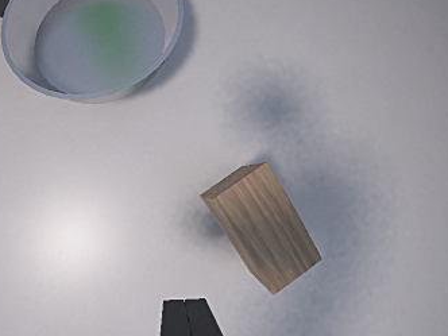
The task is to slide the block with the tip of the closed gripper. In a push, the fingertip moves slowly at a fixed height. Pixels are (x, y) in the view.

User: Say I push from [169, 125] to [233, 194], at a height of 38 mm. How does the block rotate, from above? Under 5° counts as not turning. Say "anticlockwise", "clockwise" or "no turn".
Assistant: no turn
